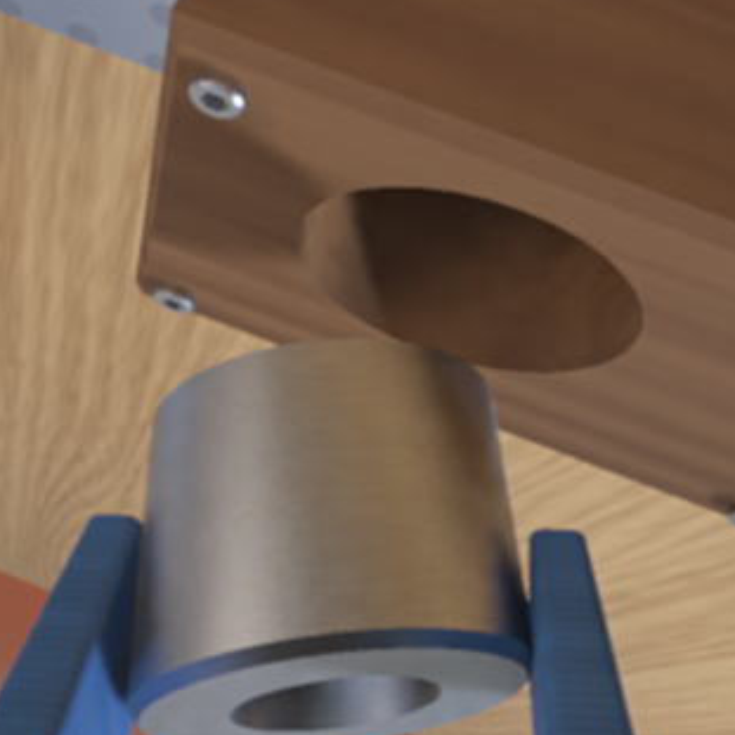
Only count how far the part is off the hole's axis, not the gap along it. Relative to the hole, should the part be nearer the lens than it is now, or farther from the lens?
Nearer

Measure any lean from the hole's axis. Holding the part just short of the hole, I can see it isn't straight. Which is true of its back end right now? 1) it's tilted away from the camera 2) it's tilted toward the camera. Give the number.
2

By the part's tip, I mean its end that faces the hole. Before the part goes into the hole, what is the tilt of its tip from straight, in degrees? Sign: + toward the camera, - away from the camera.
-5°

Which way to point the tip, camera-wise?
Toward the camera.

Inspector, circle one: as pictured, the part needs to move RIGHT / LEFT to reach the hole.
Right

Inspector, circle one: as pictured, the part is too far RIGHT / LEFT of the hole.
Left

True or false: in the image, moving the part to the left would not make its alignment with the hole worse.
False

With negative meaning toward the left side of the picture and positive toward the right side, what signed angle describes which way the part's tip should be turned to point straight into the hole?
+20°

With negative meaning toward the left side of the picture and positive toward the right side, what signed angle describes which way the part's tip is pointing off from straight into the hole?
-20°

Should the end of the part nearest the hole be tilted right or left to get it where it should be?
right
